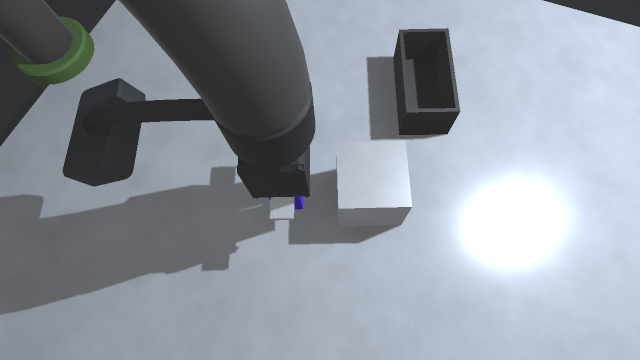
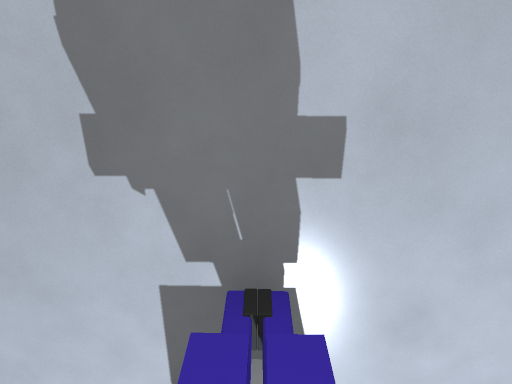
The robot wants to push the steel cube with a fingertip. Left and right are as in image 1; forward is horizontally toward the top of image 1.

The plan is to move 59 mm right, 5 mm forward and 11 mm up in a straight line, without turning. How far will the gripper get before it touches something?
About 34 mm
